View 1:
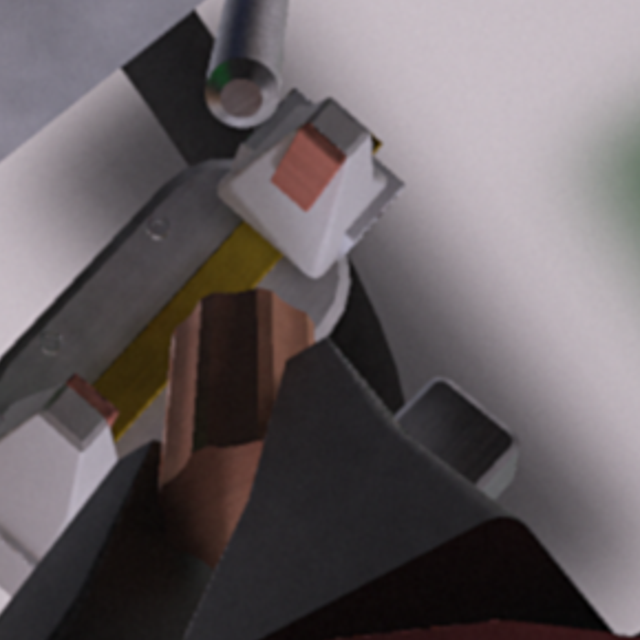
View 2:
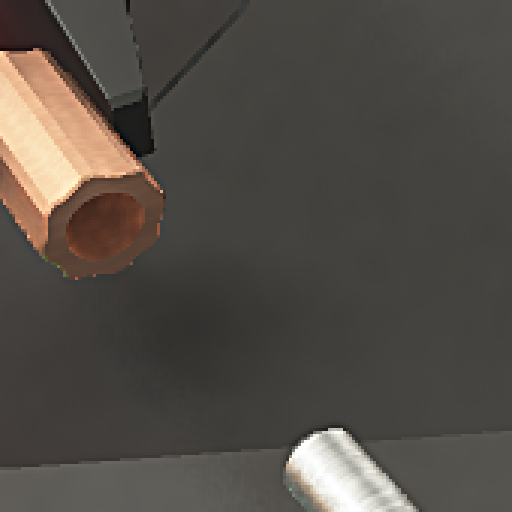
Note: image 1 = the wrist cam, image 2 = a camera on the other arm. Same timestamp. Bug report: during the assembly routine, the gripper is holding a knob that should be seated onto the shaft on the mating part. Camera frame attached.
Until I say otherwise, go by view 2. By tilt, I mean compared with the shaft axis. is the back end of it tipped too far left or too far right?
right

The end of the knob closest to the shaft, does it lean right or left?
It leans left.

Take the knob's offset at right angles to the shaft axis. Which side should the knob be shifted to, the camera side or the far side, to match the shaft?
The far side, 13.6 mm.

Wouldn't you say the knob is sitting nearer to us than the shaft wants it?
Yes

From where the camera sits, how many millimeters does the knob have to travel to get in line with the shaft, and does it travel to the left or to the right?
1.0 mm, to the right

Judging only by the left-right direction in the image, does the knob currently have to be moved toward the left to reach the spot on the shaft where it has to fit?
No

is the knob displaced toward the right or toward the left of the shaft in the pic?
toward the left
